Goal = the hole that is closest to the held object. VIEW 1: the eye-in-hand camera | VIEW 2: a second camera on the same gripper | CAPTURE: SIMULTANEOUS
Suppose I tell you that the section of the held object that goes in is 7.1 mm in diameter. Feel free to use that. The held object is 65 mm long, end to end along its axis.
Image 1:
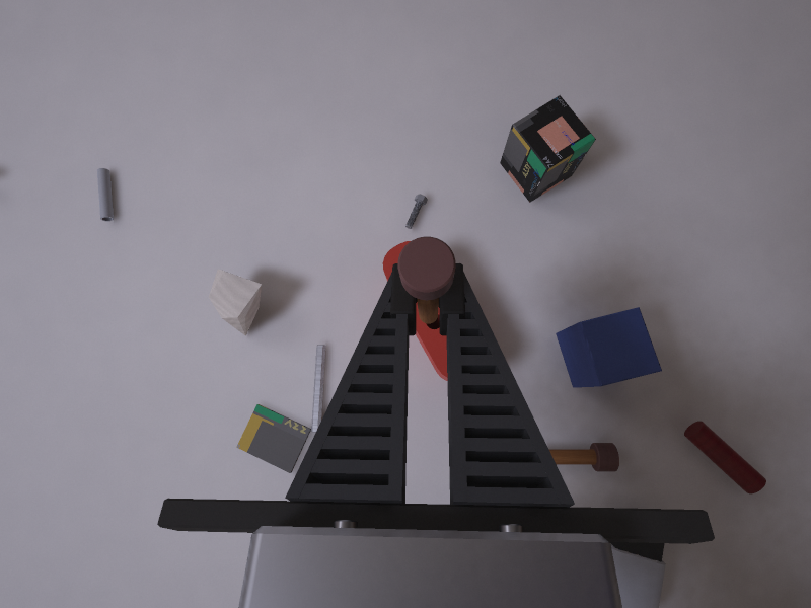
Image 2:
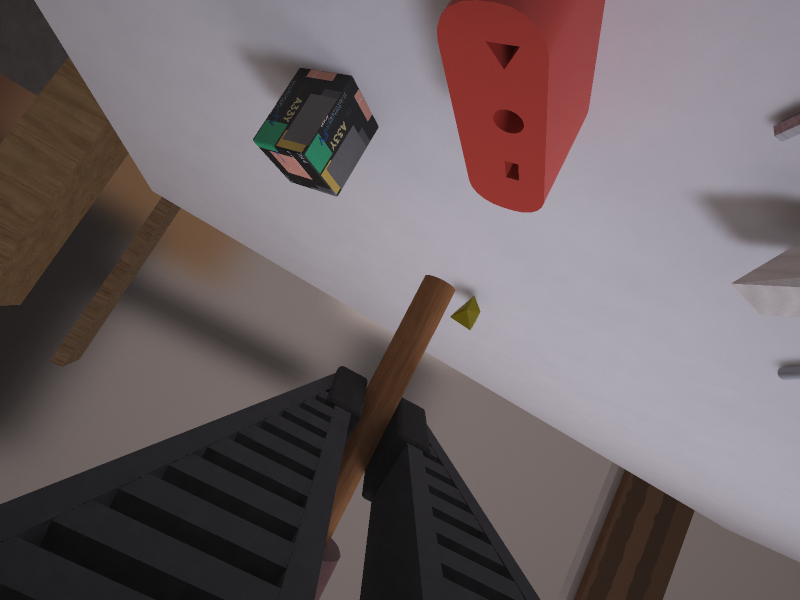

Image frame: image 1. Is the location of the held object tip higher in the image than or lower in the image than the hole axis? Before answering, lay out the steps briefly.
Tip at [428, 314], hole at [434, 321]
Gap along the axis ≈ 44.1 mm
Pushed straight in, it lands at [428, 330]
Its miss has a component of 9.2 px down in the image
Scale that way ≈ 2.12 px/mm
Offset = 9.2 / 2.12 = 4.3 mm
Final answer: Lower

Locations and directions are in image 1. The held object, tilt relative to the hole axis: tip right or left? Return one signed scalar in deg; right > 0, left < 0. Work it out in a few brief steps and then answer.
Tip at [428, 314]
50 mm back along its center line: [427, 280]
If it were straight, that would be at [428, 281]
The difference has a component of 1.5 px left
At about 3.8 px/mm, that's 1.5 / 3.8 = 0.4 mm
Its rear end leans asin(0.4 / 50) = 0° that way
Final answer: 0

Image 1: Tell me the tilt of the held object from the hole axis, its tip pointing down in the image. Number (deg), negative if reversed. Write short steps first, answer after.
Tip at [428, 314]
50 mm back along its center line: [427, 280]
If it were straight, that would be at [428, 281]
The difference has a component of 1.5 px up in the image
At about 3.68 px/mm, that's 1.5 / 3.68 = 0.4 mm
Its rear end leans asin(0.4 / 50) = 0° that way
Final answer: 0
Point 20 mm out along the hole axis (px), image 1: [434, 313]
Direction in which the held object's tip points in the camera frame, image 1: [0.06, 0.20, 0.98]
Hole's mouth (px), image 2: [508, 121]
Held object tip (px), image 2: [440, 283]
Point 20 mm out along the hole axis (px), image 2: [471, 190]
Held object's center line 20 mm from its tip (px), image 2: [396, 368]
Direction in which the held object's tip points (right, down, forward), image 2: [0.46, -0.87, 0.18]
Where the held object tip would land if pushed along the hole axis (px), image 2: [526, 118]
